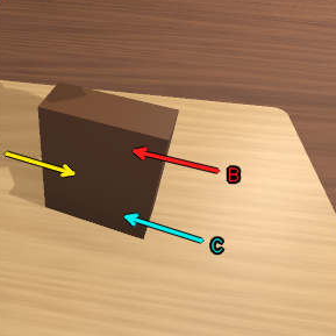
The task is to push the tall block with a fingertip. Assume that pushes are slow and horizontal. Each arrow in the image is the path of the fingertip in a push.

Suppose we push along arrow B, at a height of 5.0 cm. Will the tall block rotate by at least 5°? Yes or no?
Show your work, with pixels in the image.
The push goes from (217, 170) to (135, 151).
In the image, it goes mostly left.
The center of mass is at (103, 164). Projected to the push's height, it's at (105, 145).
The push's line passes through the center of mass.
Pushing left, through the center of mass, slides it with almost no turn.
Answer: No
